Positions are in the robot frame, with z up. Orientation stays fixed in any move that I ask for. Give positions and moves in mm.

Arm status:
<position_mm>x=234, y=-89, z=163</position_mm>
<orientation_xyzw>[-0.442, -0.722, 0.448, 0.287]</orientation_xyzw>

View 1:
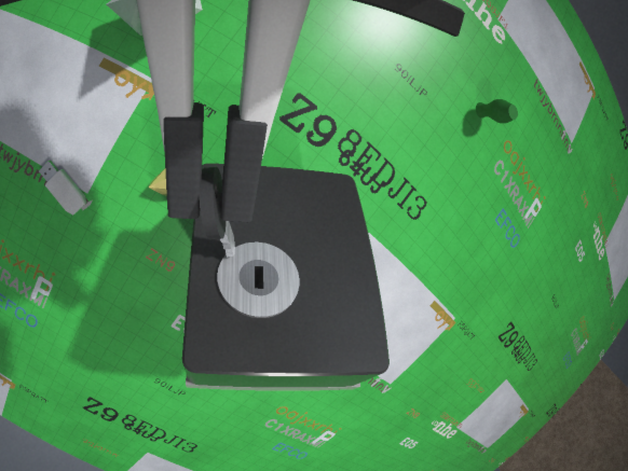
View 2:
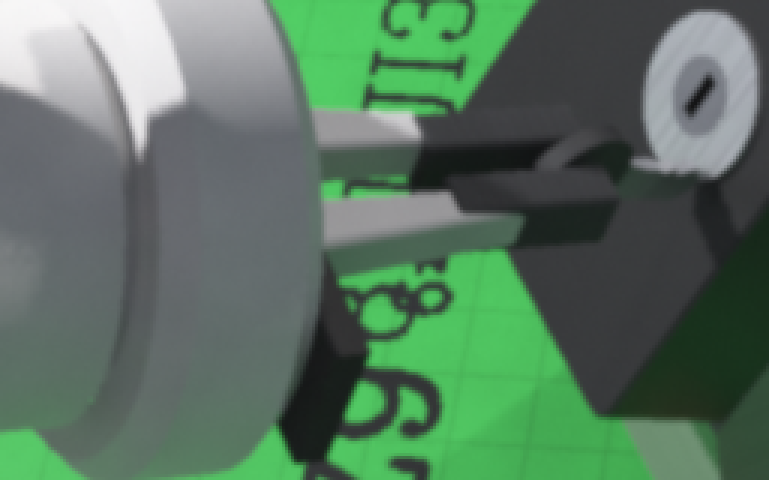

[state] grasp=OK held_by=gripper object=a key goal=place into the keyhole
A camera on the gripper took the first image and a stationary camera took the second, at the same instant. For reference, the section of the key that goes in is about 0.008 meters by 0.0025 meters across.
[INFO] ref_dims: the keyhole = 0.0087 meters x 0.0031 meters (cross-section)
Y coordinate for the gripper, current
-89 mm
